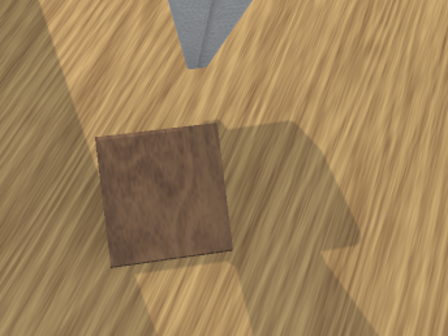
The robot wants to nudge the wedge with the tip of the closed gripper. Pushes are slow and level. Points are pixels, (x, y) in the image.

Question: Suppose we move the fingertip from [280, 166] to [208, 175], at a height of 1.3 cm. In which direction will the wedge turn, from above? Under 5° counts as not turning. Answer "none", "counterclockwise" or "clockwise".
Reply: none
